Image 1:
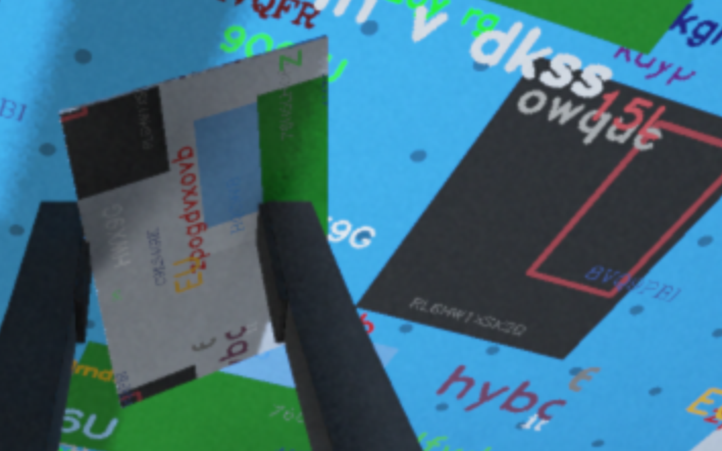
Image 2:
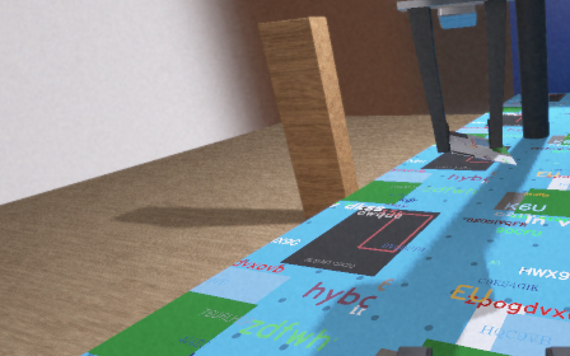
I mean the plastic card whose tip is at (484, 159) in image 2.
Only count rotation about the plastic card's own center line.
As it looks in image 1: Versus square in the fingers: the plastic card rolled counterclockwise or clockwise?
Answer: counterclockwise

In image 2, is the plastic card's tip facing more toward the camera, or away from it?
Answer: toward
